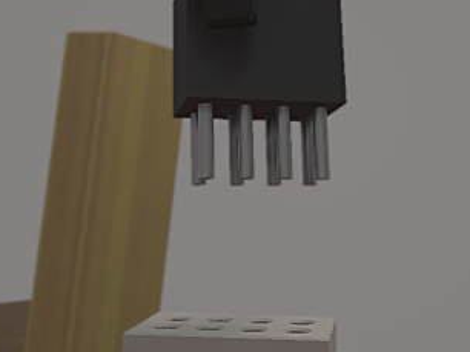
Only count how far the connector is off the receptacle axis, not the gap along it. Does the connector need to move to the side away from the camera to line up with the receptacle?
No
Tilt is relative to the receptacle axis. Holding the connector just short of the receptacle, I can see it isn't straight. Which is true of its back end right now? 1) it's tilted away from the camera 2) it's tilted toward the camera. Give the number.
1
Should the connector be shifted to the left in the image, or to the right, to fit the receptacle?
It should be shifted to the left.
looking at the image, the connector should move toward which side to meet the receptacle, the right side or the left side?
the left side
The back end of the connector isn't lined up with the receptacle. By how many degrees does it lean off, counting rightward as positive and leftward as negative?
-2°
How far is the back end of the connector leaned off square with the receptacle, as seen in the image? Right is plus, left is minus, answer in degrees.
-2°
